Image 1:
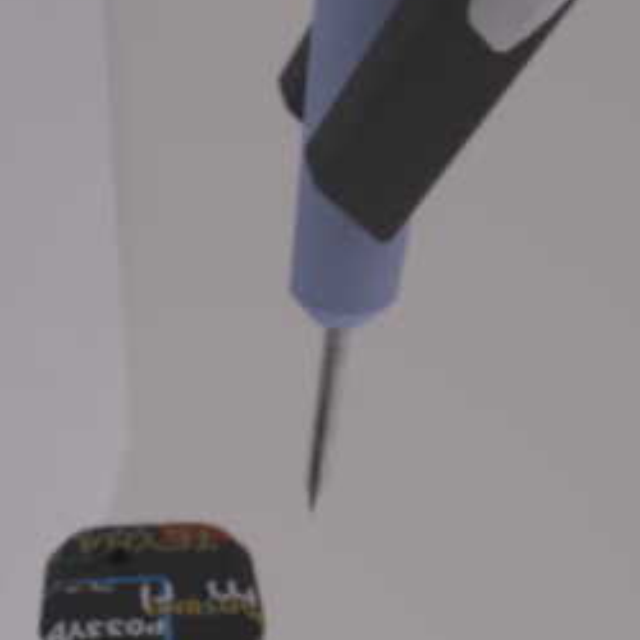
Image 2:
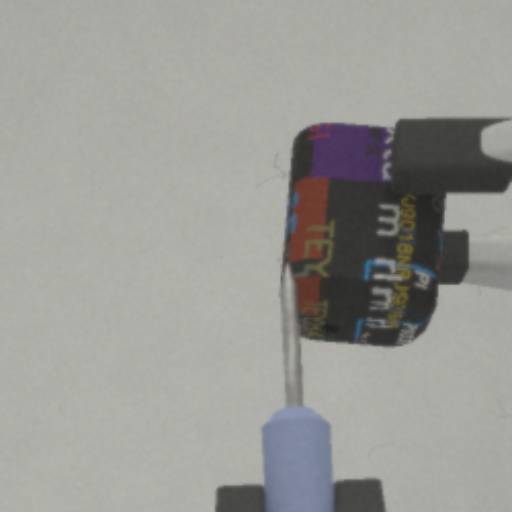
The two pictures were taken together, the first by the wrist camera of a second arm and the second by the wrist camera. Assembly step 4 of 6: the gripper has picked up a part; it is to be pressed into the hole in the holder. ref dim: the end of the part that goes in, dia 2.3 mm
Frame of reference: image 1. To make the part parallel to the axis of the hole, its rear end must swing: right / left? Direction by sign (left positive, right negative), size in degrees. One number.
1
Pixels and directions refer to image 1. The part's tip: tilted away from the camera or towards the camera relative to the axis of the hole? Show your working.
Tip at (312, 514)
20 mm back along its center line: (340, 309)
If it were straight, that would be at (334, 297)
The difference has a component of 10.4 px towards the camera
At about 3.84 px/mm, that's 10.4 / 3.84 = 2.7 mm
Its rear end leans asin(2.7 / 20) = 8° that way, so its tip points away from the camera
Answer: Away
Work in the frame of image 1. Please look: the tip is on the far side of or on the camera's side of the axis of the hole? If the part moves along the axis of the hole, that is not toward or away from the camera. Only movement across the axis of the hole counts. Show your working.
Image 1: tip at (312, 514), hole at (118, 556)
Image 2: tip at (287, 263), hole at (330, 328)
Let g be the gap along the axis, d the offset away from image 1's camera, and s the offset to the right in image 1
s ≈ 19.5 mm
In image 1 it looks 3.0 mm out along the axis: 0.87 g + 0.49 d - 0.06 s = 3.0
In image 2 it looks -6.4 mm across the axis (right is positive): -1.0 d + 0.09 s = -6.4
Solving: g = 0.2 mm, d = 8.2 mm
Answer: Far side
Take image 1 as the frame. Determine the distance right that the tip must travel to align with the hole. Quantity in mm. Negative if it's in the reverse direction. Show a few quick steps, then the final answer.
Tip at (312, 514), hole at (118, 556)
Gap along the axis ≈ 0.2 mm
Pushed straight in, it lands at (312, 516)
Its miss has a component of 193.2 px right
Scale that way ≈ 9.9 px/mm
Offset = 193.2 / 9.9 = 19.5 mm
Answer: -19.5
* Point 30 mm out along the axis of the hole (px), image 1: (90, 182)
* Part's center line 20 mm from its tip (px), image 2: (295, 415)
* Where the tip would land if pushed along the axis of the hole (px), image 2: (287, 262)
